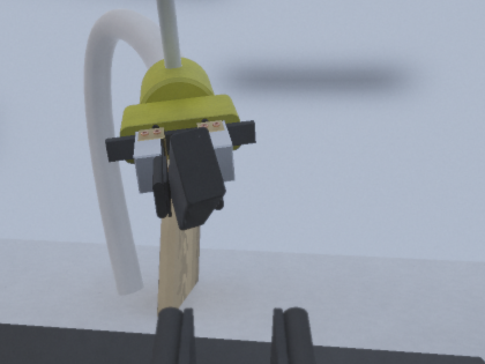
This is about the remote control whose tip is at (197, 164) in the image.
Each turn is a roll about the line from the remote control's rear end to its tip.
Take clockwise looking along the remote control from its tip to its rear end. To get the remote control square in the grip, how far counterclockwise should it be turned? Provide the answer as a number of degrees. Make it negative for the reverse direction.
-8
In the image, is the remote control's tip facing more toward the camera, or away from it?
toward
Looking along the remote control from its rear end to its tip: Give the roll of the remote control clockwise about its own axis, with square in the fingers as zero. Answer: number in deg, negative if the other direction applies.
8
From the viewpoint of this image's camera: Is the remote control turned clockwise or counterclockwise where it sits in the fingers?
counterclockwise
